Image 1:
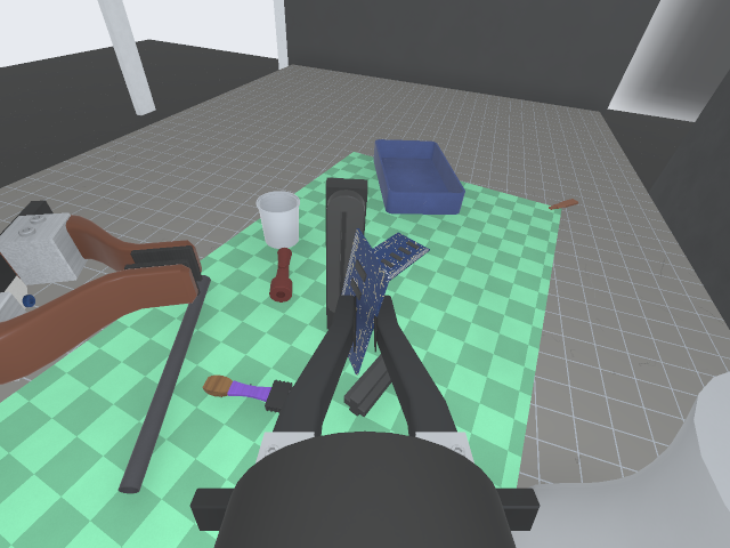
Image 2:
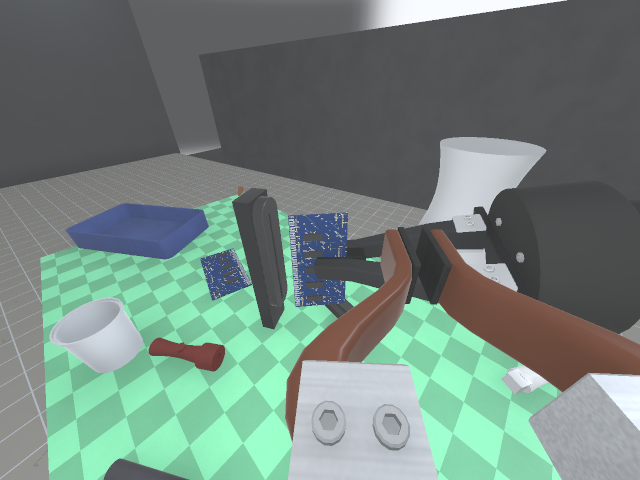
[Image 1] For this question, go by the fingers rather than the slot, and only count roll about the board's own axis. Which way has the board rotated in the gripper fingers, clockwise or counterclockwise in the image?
Clockwise
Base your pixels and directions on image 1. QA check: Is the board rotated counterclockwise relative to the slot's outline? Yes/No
No
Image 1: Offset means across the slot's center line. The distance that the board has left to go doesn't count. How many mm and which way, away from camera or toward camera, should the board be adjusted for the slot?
3 mm toward the camera.
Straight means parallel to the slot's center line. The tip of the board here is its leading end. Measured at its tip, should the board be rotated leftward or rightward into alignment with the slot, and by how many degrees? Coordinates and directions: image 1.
Rightward, 22°
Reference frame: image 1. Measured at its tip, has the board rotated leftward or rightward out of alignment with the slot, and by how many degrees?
Leftward, 22°
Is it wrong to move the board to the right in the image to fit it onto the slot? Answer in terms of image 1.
Yes
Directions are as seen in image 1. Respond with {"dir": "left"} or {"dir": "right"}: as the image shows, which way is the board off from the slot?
{"dir": "right"}
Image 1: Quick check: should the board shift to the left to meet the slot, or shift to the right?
It should shift to the left.
